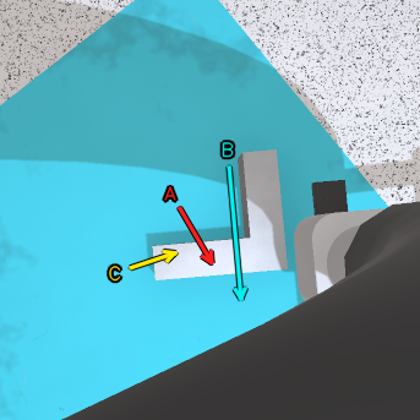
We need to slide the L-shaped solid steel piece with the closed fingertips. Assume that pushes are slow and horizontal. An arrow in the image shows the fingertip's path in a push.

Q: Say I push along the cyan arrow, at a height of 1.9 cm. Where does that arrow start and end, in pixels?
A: From (229, 167) to (241, 298)

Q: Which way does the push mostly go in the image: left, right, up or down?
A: down

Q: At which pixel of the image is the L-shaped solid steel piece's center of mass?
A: (234, 232)

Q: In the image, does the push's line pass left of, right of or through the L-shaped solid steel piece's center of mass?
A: Through it

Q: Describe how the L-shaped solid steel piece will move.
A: It slides along with almost no turn.
